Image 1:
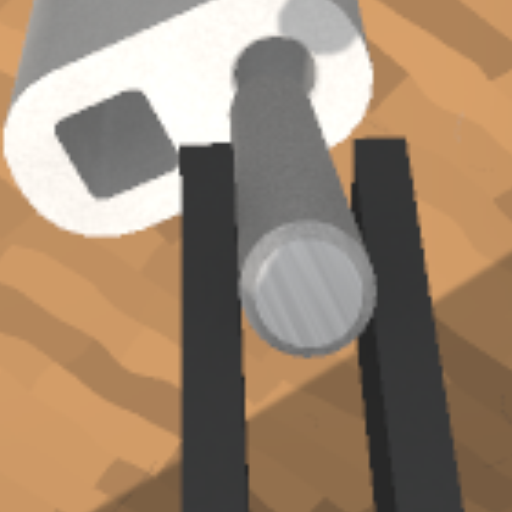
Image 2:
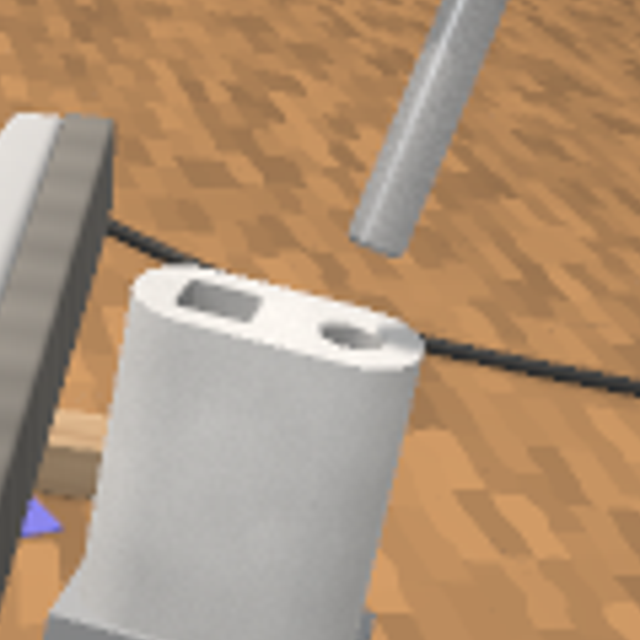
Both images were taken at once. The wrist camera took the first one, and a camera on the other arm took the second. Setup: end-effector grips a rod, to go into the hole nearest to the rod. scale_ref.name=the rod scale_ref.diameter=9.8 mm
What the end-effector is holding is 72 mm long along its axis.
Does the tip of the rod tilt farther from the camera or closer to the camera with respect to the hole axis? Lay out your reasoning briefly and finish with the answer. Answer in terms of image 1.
If it were straight, the rod would be seen about 29° from end-on
It's seen about 10° from end-on
Its tail end leans 29 - 10 = 19° closer to the camera, so its tip points farther from the camera
Final answer: farther
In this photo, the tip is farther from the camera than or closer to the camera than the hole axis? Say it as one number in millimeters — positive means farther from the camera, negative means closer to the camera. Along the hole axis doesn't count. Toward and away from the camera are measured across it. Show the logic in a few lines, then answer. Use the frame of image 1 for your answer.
Image 1: tip at (271, 114), hole at (275, 76)
Image 2: tip at (372, 250), hole at (352, 335)
Let g be the gap along the axis, d the offset away from image 1's camera, and s the offset to the right in image 1
s ≈ -1.0 mm
In image 1 it looks 4.4 mm out along the axis: 0.47 g + 0.88 d = 4.4
In image 2 it looks 14.0 mm out along the axis: 0.93 g - 0.33 d - 0.17 s = 14.0
Solving: g = 14.0 mm, d = -2.5 mm
Final answer: -2.5
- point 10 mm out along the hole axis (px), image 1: (279, 116)
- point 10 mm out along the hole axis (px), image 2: (365, 278)
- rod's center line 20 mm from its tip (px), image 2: (420, 134)
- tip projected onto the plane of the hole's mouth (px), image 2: (355, 329)
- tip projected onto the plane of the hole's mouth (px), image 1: (266, 58)
